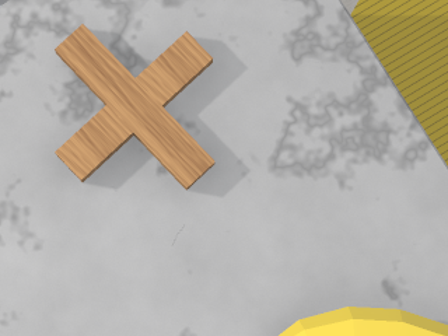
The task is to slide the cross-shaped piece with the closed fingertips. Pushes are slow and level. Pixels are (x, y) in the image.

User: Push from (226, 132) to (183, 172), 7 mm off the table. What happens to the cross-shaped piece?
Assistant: It slides, and turns clockwise by about 15° (seen from above).
